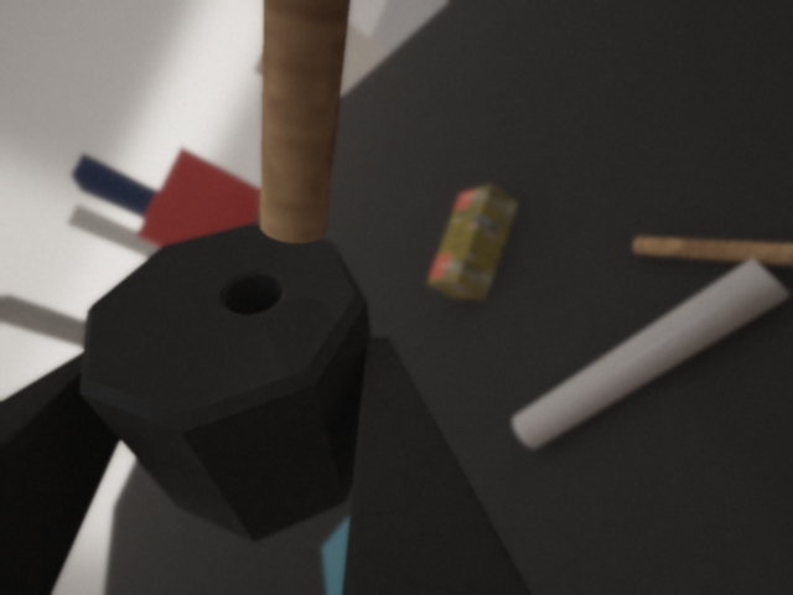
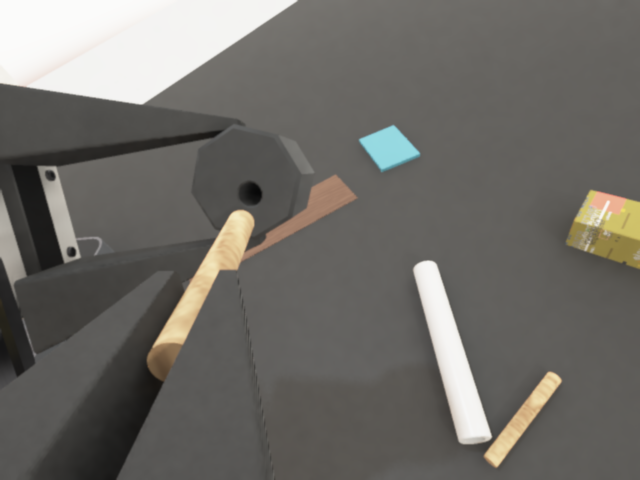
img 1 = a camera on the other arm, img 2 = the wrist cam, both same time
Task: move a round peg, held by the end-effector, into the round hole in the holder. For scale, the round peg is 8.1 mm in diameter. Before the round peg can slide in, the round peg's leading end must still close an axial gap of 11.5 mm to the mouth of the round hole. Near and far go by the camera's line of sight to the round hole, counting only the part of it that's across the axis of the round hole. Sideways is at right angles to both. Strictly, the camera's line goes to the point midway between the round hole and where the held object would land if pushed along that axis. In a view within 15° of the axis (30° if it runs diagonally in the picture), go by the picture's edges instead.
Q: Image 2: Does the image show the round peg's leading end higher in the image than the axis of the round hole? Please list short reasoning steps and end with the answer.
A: Leading end at (241, 222), round hole at (249, 194)
Gap along the axis ≈ 11.5 mm
Pushed straight in, it lands at (252, 217)
Its miss has a component of 22.9 px toward the bottom of the picture
Scale that way ≈ 2.89 px/mm
Offset = 22.9 / 2.89 = 7.9 mm
So: No

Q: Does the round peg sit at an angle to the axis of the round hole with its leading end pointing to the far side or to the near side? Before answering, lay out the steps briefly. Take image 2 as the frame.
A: Leading end at (241, 222)
50 mm back along its center line: (201, 305)
If it were straight, that would be at (157, 258)
The difference has a component of 19.5 px to the near side
At about 4.71 px/mm, that's 19.5 / 4.71 = 4.1 mm
Its tail end leans asin(4.1 / 50) = 5° that way, so its leading end points to the far side
So: Far side

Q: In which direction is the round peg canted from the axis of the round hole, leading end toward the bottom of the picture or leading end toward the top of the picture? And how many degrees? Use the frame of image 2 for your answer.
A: Up, 13 degrees

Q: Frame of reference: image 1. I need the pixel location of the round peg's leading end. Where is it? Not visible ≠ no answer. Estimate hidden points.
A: (293, 226)

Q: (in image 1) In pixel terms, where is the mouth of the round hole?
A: (253, 291)

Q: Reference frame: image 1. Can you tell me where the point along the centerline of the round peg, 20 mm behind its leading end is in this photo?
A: (304, 51)

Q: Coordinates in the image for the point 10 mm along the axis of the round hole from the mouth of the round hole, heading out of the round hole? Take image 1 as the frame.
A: (234, 234)

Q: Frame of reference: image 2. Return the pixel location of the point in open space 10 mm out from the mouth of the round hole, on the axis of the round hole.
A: (240, 196)

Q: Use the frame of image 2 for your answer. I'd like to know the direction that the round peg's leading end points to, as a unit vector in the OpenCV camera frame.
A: [-0.03, -0.37, 0.93]

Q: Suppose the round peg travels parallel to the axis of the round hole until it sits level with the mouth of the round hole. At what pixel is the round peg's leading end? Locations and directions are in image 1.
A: (308, 293)

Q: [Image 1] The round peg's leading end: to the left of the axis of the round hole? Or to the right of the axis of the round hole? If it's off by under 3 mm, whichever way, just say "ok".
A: Right
